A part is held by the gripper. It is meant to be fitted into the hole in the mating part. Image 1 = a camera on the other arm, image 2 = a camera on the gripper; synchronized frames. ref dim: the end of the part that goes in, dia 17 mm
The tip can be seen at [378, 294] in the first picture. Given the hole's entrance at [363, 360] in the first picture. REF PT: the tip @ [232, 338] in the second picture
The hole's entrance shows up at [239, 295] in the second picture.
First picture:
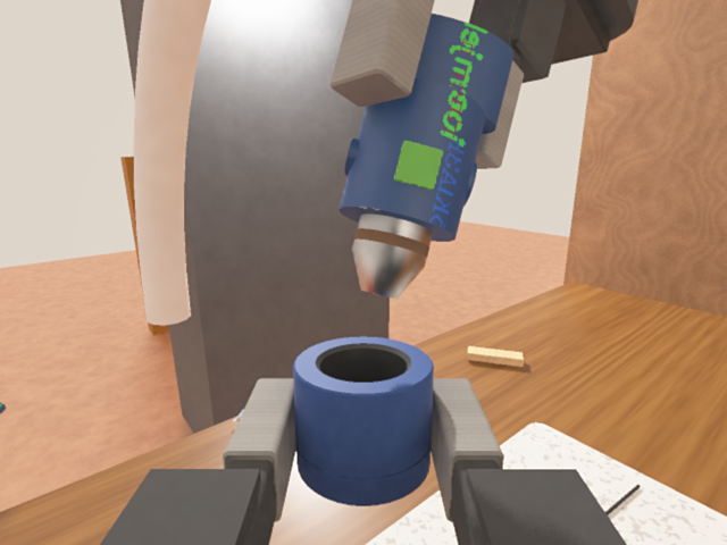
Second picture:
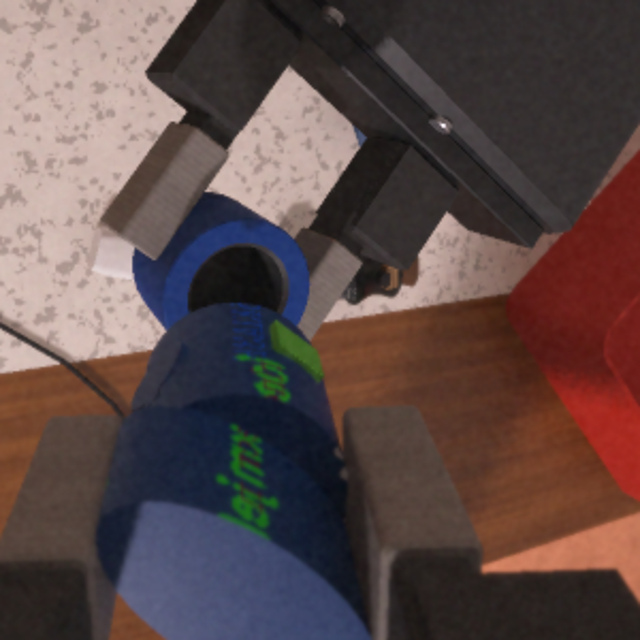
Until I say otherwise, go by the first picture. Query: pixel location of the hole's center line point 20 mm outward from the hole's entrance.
[363, 271]
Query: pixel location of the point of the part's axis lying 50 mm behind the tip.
[432, 85]
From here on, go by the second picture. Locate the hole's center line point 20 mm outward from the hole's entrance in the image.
[283, 334]
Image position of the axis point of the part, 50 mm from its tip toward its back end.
[237, 529]
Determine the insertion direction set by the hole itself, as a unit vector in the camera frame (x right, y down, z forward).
[-0.36, -0.24, 0.90]
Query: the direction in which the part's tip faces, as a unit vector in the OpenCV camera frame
[-0.02, -0.28, 0.96]
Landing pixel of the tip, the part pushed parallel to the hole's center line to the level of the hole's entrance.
[207, 312]
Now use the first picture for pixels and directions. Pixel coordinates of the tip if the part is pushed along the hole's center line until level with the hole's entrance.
[378, 349]
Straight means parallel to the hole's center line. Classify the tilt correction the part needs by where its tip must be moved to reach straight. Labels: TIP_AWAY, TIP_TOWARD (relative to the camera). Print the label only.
TIP_AWAY
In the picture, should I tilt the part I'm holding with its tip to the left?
No
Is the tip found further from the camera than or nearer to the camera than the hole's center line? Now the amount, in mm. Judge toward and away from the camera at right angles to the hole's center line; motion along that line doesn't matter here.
further, 6 mm
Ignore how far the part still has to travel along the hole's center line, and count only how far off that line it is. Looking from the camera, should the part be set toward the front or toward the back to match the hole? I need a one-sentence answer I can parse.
It should be set toward the front.
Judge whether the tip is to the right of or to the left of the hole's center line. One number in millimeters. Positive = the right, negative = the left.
3
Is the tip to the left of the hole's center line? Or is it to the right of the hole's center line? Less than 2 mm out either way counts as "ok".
right
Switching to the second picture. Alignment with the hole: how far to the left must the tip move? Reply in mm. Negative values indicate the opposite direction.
-7
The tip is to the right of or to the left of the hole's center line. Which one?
left
